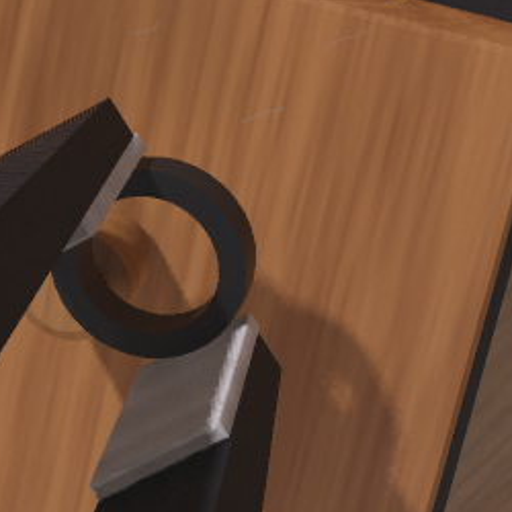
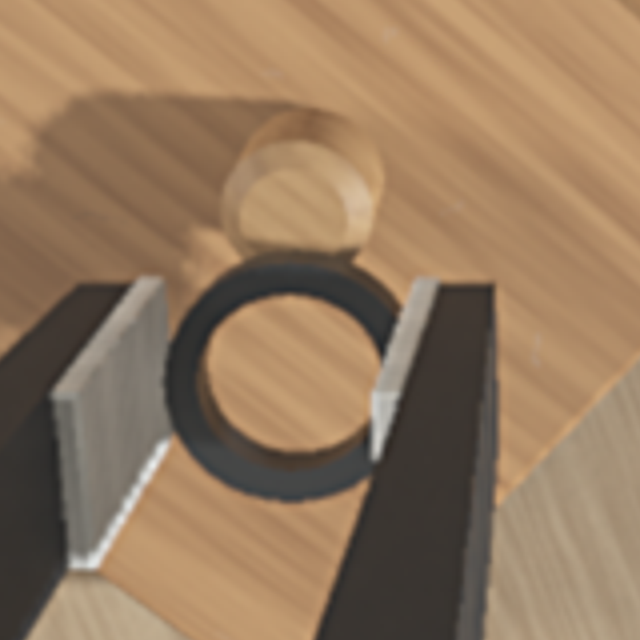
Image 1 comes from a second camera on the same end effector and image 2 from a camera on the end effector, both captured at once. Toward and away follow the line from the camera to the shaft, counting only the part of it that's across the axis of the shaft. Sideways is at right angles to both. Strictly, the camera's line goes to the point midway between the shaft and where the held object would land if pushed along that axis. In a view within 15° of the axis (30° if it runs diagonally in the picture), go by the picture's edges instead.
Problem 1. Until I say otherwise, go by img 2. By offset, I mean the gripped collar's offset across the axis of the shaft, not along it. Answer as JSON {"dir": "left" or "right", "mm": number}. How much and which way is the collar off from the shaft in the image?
{"dir": "right", "mm": 4.9}
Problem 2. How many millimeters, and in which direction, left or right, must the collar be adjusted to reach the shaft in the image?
4.9 mm, left
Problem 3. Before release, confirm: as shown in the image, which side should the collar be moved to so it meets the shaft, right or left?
Left
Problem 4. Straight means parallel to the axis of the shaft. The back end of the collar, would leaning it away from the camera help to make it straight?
Yes
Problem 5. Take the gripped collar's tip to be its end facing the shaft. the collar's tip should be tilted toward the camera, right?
yes
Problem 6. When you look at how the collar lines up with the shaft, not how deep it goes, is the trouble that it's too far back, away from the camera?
Yes
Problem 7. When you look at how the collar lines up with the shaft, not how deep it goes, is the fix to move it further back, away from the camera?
No
